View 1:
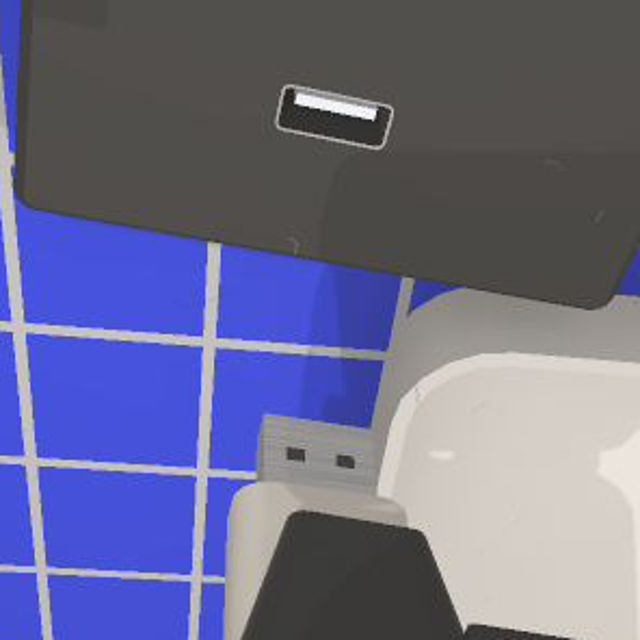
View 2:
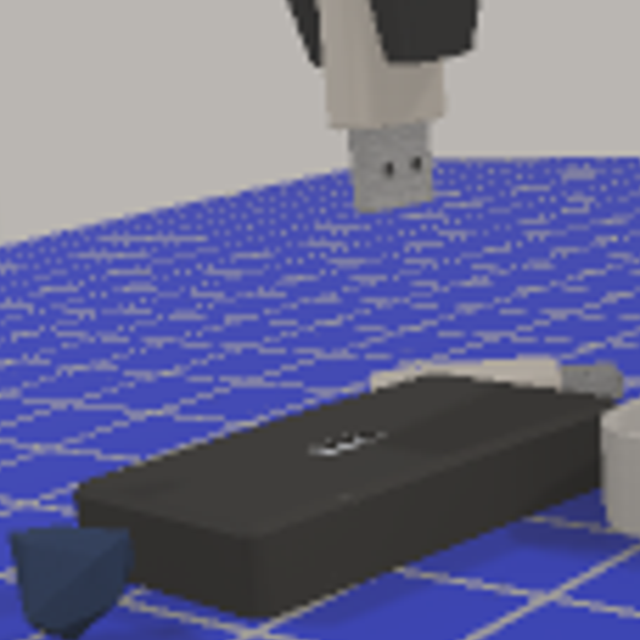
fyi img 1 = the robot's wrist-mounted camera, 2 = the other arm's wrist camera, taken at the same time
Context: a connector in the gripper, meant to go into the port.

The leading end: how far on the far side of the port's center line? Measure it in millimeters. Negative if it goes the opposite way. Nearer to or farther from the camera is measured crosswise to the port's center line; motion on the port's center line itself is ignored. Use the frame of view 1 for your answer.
+15.1

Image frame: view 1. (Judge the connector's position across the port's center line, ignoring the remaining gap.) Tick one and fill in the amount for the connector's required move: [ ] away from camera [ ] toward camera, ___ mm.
Toward camera, 15.1 mm

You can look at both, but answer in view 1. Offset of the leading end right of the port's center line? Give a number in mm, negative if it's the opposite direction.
-3.6

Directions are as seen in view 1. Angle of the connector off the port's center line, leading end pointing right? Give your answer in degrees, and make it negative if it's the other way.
0

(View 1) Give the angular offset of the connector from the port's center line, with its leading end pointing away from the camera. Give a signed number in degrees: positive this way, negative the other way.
0
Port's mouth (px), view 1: (334, 117)
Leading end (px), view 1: (314, 434)
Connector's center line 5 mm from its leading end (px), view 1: (315, 468)
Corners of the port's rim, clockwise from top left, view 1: (285, 85), (392, 108), (381, 147), (276, 126)
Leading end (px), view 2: (394, 206)
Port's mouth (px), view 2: (344, 443)
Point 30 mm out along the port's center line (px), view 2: (325, 251)
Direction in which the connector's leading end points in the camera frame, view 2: [0.06, 0.92, 0.38]
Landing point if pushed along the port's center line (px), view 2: (415, 455)
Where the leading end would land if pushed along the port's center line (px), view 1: (309, 228)
